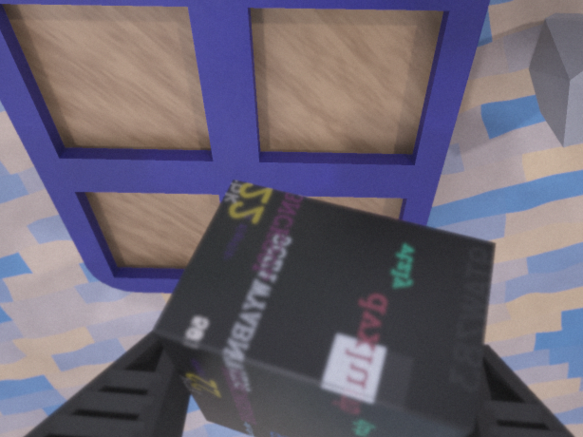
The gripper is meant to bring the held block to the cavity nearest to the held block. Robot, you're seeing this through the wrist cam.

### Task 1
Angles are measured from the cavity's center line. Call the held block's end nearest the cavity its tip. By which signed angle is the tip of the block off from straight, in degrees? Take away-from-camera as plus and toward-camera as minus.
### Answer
-4°
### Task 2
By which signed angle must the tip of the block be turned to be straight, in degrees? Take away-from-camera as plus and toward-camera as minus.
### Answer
+4°
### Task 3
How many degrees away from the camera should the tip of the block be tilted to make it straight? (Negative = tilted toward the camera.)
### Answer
4°
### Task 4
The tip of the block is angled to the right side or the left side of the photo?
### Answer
It is angled to the right side.
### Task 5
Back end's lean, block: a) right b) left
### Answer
b
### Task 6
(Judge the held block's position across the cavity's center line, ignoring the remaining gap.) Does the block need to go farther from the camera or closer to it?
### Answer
Closer to the camera, by 1.6 mm.
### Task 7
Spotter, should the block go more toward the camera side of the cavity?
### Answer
Yes
